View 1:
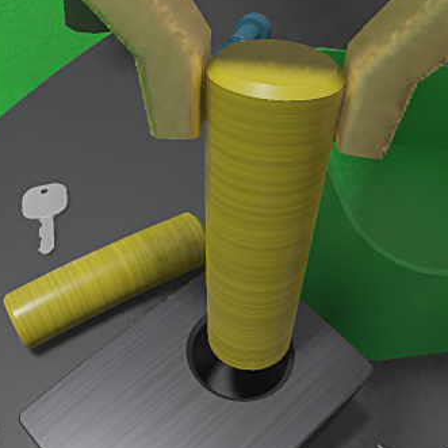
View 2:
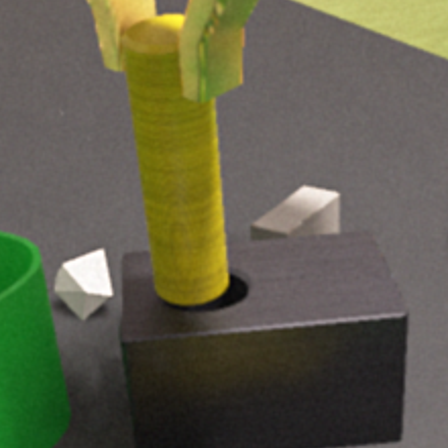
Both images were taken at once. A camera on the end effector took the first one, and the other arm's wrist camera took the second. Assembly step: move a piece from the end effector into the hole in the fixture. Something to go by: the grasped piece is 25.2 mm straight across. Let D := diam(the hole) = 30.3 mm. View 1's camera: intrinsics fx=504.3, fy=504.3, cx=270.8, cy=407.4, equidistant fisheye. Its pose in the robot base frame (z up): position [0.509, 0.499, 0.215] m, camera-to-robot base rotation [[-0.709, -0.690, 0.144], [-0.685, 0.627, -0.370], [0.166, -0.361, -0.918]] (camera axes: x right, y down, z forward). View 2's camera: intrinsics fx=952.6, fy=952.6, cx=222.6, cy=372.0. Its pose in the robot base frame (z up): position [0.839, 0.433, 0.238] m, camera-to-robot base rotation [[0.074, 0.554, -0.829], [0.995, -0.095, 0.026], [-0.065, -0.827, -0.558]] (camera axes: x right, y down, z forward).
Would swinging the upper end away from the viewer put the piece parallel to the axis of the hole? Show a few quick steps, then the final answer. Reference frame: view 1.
Leading end at (249, 337)
50 mm back along its center line: (260, 215)
If it were straight, that would be at (278, 230)
The difference has a component of 11.4 px away from the viewer
At about 3.16 px/mm, that's 11.4 / 3.16 = 3.6 mm
Its upper end leans asin(3.6 / 50) = 4° that way, so its leading end points toward the viewer
Final answer: no

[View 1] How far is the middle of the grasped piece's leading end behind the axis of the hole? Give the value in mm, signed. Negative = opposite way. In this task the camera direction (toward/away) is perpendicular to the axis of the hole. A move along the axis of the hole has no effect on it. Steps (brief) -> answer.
View 1: leading end at (249, 337), hole at (241, 350)
View 2: leading end at (191, 286), hole at (204, 287)
Let g be the gap along the axis, d the offset away from view 1's camera, and s the offset to the right in view 1
s ≈ 1.4 mm
In view 1 it looks 4.5 mm out along the axis: 0.48 g + 0.88 d - 0.01 s = 4.5
In view 2 it looks 0.7 mm out along the axis: 0.88 g - 0.27 d + 0.4 s = 0.7
Solving: g = 1.5 mm, d = 4.3 mm
Final answer: 4.3

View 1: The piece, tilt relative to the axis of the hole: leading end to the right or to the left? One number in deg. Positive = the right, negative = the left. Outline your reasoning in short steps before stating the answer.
Leading end at (249, 337)
50 mm back along its center line: (260, 215)
If it were straight, that would be at (278, 230)
The difference has a component of 20.8 px to the left
At about 4.43 px/mm, that's 20.8 / 4.43 = 4.7 mm
Its upper end leans asin(4.7 / 50) = 5° that way, so its leading end points to the right
Final answer: 5

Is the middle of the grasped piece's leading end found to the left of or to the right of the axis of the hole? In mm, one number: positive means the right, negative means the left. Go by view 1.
1.4
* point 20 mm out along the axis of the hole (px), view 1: (249, 316)
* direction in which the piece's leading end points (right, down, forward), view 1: [-0.09, 0.45, 0.89]
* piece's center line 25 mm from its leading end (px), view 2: (185, 224)
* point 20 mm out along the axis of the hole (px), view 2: (200, 234)
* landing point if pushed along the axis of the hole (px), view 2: (192, 290)
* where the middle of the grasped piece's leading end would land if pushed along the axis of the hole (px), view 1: (248, 340)

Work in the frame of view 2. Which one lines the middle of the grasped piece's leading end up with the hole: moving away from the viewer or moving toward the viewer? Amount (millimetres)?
1.2 mm away

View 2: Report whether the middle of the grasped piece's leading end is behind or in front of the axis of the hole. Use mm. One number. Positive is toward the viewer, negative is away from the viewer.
1.2
